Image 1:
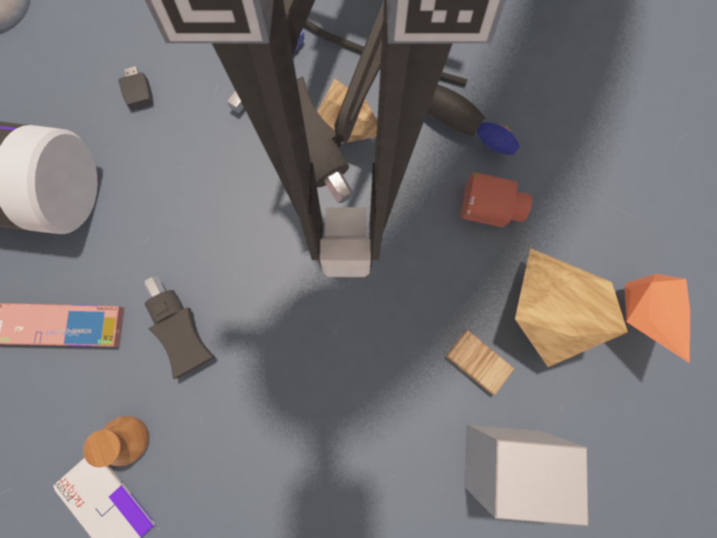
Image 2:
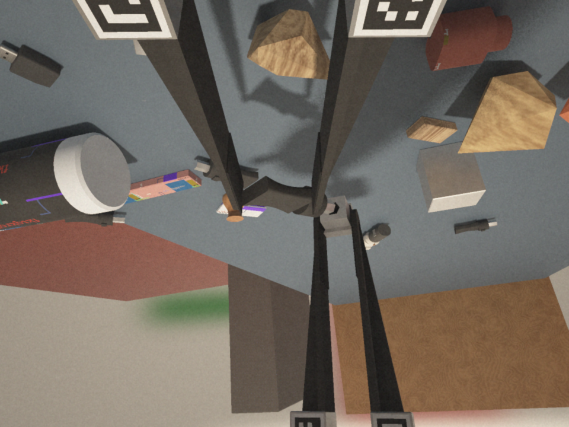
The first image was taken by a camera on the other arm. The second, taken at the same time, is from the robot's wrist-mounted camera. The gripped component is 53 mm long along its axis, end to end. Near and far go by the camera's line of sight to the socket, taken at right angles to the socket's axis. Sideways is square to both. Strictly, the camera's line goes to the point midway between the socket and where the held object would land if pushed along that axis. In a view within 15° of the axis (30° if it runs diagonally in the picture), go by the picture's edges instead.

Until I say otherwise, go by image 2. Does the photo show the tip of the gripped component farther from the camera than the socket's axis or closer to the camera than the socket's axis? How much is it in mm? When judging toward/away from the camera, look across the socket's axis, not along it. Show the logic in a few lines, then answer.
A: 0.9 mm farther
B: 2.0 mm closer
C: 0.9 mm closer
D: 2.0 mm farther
Image 2: tip at (330, 207), socket at (332, 208)
Image 1: tip at (346, 198), socket at (346, 214)
Let g be the gap along the axis, d the offset away from image 2's camera, and s the offset to the right in image 2
s ≈ -0.7 mm
In image 2 it looks 1.2 mm out along the axis: 0.47 g + 0.88 d = 1.2
In image 1 it looks 6.5 mm out along the axis: 0.91 g - 0.39 d - 0.13 s = 6.5
Solving: g = 6.2 mm, d = -2.0 mm
So: B

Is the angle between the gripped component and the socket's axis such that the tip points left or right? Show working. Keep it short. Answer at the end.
Tip at (330, 207)
50 mm back along its center line: (258, 192)
If it were straight, that would be at (305, 159)
The difference has a component of 58.4 px left
At about 2.17 px/mm, that's 58.4 / 2.17 = 26.9 mm
Its rear end leans asin(26.9 / 50) = 33° that way, so its tip points right
So: Right
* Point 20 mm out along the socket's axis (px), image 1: (346, 170)
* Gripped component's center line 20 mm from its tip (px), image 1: (320, 157)
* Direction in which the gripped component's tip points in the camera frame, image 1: [0.52, 0.85, -0.11]
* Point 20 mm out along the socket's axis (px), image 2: (324, 192)
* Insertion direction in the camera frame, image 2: [0.33, 0.41, 0.85]
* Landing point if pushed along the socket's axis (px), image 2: (332, 211)
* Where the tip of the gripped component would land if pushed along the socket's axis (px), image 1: (346, 212)

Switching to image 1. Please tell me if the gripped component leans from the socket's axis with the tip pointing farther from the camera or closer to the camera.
Farther

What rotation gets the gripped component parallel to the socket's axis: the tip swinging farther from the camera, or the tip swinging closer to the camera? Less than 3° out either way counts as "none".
Closer
